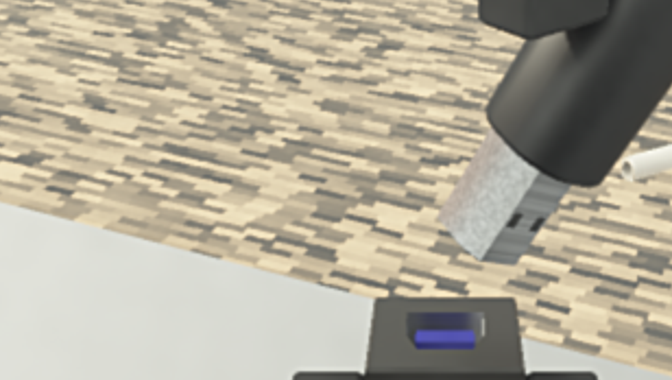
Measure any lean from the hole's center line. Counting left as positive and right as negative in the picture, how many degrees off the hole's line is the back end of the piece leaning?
-30°
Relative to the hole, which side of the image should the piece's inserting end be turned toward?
Right
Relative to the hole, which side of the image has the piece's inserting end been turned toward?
Left
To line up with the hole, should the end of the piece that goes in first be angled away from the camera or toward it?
toward
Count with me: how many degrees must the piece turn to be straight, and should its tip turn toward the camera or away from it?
2 degrees, toward the camera.
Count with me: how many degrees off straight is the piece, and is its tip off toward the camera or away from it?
2 degrees, away from the camera.
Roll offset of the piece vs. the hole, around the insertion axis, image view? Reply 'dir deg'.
ccw 35
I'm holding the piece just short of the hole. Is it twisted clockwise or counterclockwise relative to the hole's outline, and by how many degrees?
Counterclockwise, 35 degrees.
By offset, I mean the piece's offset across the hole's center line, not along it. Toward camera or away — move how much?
4.2 mm toward the camera.
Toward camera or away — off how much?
4.2 mm away from the camera.
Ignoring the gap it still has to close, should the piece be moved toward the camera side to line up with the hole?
Yes
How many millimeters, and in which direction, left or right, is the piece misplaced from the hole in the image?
3.6 mm, right
